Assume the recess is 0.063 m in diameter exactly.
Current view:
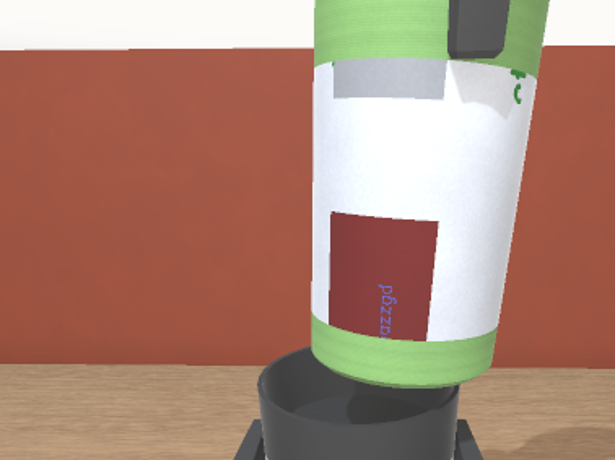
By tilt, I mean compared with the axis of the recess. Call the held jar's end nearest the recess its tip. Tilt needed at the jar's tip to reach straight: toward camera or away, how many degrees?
Away, 3.0°
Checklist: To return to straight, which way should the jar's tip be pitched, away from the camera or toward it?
The tip should be pitched 3.0° away from the camera.
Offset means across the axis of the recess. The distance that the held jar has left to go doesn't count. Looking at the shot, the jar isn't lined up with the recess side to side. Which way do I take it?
Left
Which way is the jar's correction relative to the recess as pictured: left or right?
Left
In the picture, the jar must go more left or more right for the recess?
More left
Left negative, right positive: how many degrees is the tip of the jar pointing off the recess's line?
-3.1°
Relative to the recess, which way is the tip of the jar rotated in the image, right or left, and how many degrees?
Left, 3.1 degrees
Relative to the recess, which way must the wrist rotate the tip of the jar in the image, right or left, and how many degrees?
Right, 3.1 degrees
